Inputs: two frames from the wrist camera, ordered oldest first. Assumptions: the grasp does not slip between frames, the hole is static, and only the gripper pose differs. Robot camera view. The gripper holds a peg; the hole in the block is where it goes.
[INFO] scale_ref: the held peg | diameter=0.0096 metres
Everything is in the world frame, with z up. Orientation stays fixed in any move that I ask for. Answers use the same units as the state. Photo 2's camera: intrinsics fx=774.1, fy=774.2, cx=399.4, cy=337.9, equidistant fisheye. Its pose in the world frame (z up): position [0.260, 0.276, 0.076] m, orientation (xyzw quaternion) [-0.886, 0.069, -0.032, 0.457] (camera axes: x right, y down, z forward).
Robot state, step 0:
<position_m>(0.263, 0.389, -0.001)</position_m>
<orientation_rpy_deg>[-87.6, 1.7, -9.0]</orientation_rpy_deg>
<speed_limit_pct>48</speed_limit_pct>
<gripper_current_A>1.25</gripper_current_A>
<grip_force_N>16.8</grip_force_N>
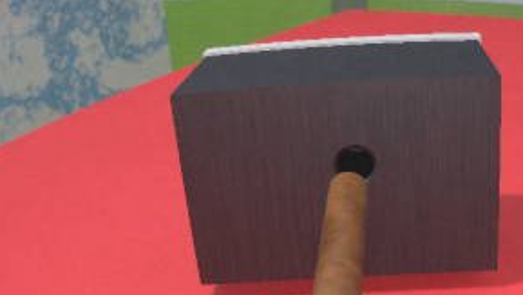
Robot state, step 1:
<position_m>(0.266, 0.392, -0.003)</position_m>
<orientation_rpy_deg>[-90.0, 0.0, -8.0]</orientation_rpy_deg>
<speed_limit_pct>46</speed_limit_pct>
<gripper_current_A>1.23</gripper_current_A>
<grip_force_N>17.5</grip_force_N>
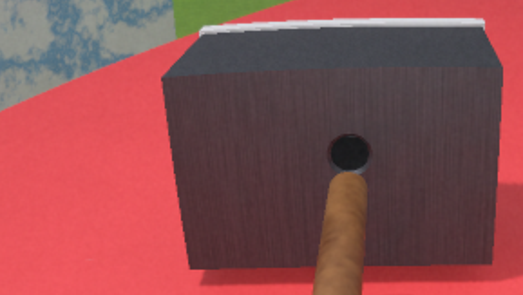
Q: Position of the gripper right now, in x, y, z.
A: (0.266, 0.392, -0.003)

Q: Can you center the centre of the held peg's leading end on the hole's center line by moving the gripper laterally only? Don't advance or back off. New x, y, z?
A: (0.266, 0.392, 0.002)

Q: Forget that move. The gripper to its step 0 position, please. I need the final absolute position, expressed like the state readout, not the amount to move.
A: (0.263, 0.389, -0.001)
